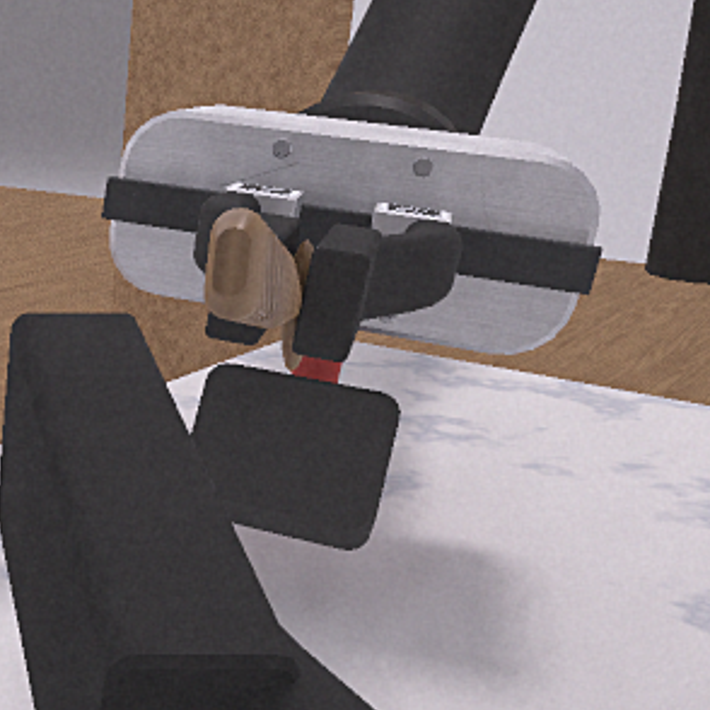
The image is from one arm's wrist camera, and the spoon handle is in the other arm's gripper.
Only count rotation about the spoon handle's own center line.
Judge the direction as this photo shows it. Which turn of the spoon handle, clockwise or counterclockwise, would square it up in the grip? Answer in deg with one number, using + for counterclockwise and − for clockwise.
-6

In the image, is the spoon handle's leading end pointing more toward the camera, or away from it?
Toward

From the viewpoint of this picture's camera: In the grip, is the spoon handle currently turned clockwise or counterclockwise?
Counterclockwise
